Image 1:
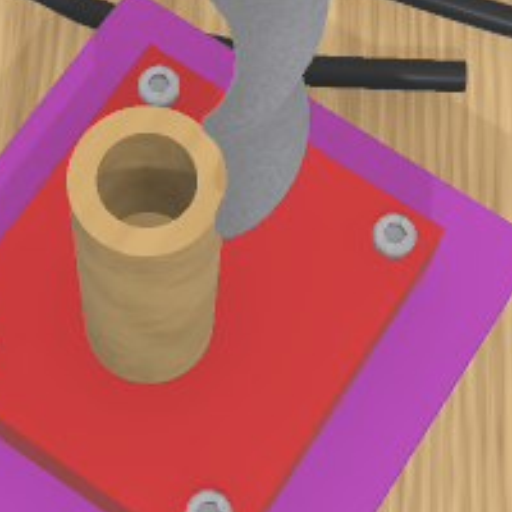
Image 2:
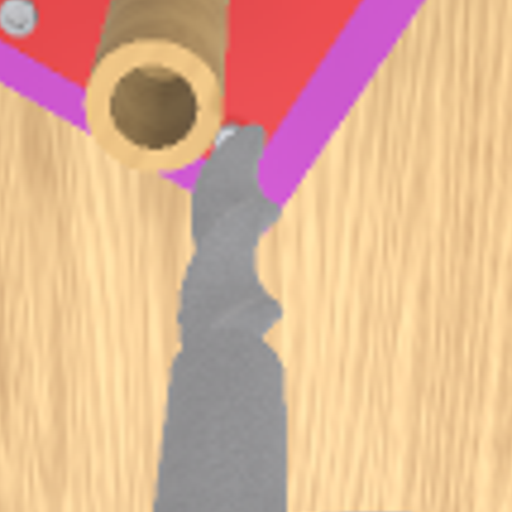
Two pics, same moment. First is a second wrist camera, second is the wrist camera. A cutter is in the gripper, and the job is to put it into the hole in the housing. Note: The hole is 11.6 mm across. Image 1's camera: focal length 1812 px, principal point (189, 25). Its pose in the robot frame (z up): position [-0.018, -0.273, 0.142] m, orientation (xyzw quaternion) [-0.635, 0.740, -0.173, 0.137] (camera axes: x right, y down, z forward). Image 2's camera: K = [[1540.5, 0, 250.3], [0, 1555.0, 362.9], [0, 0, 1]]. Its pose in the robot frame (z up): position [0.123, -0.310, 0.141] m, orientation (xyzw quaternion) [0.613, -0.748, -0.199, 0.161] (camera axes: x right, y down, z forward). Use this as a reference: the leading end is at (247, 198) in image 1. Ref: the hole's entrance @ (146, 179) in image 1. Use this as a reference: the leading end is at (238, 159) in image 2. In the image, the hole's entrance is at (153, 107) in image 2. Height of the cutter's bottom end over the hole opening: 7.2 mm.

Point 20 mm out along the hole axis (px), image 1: (145, 111)
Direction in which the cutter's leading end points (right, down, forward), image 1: [-0.01, 0.47, 0.88]
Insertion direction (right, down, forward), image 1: [-0.02, 0.43, 0.90]
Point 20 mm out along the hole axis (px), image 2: (144, 166)
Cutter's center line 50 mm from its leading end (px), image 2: (230, 329)
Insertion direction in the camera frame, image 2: [0.00, -0.50, 0.87]
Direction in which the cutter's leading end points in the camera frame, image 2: [0.01, -0.45, 0.89]
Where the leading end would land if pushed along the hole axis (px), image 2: (239, 138)
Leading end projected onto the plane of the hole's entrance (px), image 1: (244, 220)
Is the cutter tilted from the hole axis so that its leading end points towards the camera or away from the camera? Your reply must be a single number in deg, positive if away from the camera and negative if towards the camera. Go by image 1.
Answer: -3
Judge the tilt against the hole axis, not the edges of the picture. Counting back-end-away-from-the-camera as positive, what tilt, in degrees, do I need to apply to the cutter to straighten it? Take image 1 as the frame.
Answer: -3 degrees
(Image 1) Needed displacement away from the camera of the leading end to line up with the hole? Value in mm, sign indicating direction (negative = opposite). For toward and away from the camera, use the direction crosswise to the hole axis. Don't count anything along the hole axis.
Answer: +4
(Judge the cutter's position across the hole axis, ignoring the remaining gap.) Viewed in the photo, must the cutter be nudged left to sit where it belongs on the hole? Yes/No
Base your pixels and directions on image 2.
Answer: Yes
